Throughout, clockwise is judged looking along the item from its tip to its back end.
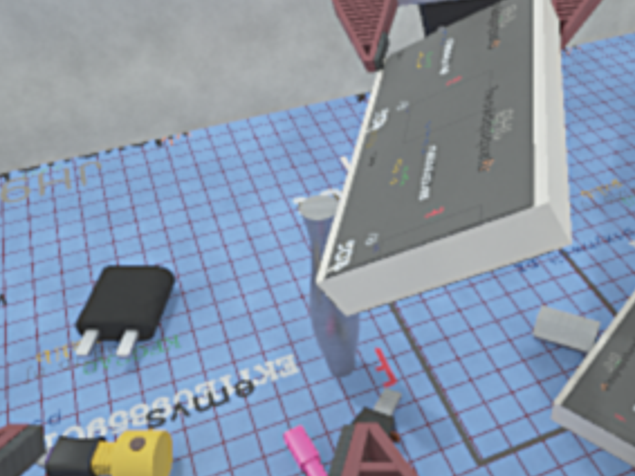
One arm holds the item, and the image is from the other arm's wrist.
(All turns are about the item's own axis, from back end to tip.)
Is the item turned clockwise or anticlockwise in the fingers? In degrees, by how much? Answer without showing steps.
19° anticlockwise
